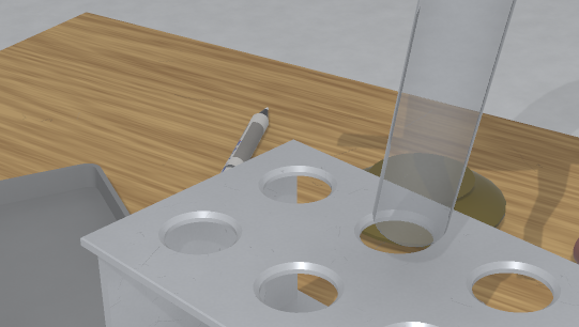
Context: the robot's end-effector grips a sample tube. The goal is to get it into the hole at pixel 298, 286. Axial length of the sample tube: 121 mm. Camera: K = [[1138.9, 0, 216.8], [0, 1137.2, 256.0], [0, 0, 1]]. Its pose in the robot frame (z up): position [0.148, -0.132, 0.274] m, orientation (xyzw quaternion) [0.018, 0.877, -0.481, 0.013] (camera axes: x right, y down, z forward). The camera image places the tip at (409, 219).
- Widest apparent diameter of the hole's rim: 79 px
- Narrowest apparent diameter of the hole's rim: 44 px
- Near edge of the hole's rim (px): (296, 309)
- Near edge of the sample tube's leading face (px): (408, 246)
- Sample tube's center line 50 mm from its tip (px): (449, 66)
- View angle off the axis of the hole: 56°
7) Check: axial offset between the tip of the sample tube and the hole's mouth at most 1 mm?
No
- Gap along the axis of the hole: 12.7 mm
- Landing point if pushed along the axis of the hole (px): (407, 263)
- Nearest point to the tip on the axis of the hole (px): (298, 241)
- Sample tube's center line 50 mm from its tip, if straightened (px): (421, 21)
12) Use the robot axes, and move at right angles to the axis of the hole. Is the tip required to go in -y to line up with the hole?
No
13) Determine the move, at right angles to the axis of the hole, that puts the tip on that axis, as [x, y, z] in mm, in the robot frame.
[27.4, 7.8, 0.0]
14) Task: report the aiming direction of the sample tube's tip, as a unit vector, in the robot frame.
[0.06, -0.35, -0.94]
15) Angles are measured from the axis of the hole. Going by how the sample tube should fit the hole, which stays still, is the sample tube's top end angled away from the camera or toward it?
The top end is angled 20 degrees toward the camera.
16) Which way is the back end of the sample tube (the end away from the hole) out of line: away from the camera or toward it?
Toward it
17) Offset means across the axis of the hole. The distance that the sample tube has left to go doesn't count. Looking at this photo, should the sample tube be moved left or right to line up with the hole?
It should be moved left.
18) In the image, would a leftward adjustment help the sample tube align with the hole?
Yes
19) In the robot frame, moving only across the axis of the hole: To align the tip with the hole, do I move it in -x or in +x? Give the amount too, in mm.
+x, 27.4 mm
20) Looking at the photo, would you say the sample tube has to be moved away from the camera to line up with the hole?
No
